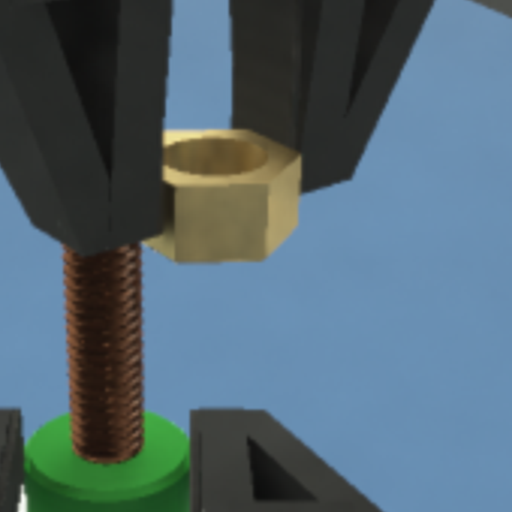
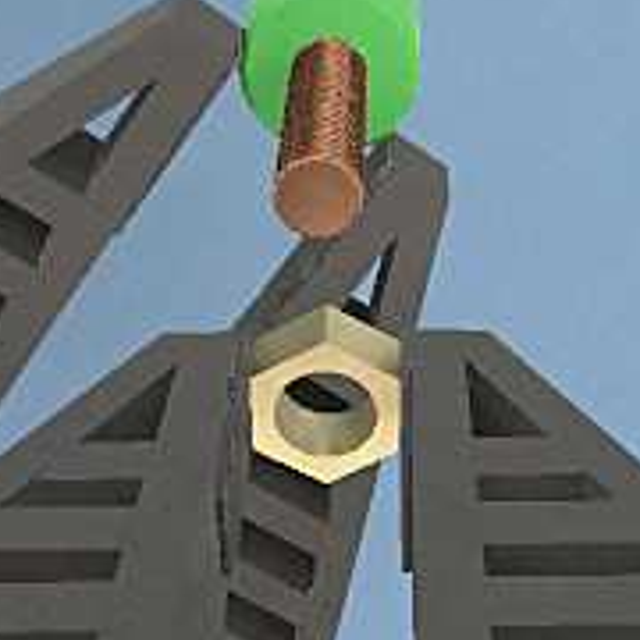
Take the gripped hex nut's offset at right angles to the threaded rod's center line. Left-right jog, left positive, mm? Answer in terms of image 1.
7.5 mm

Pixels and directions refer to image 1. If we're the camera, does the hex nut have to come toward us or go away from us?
away from us
